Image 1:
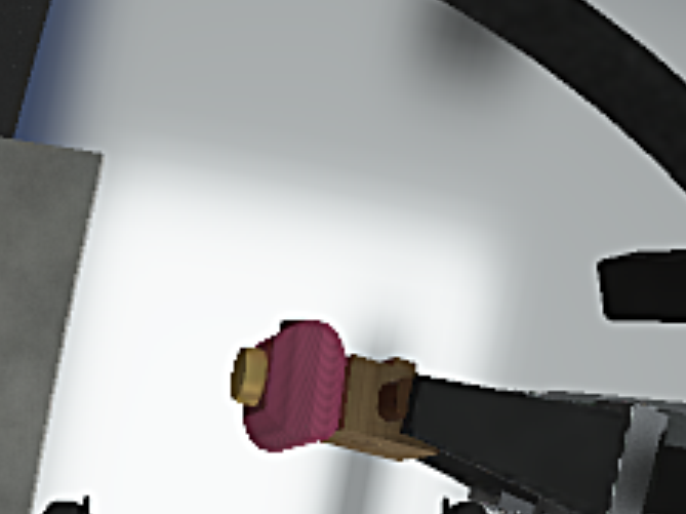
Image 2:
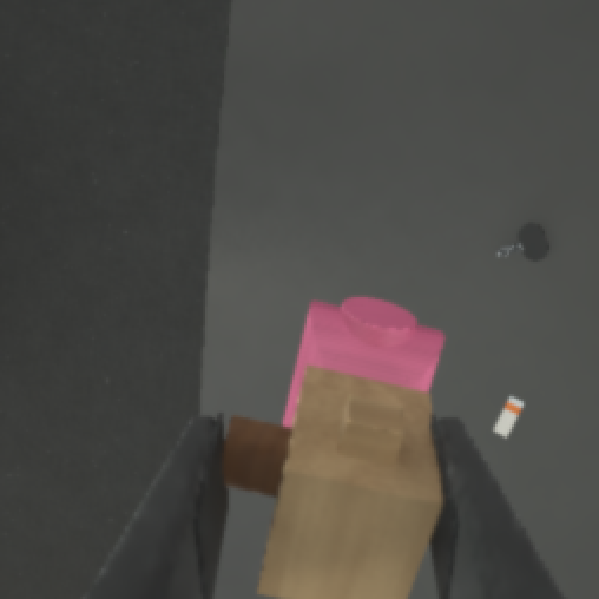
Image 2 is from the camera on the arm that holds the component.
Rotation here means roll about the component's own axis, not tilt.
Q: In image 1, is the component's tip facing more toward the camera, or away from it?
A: toward
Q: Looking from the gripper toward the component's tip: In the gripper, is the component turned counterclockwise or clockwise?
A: clockwise
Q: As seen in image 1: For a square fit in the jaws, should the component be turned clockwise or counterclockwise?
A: clockwise
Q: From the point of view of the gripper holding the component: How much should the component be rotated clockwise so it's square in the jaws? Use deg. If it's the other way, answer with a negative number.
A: -12
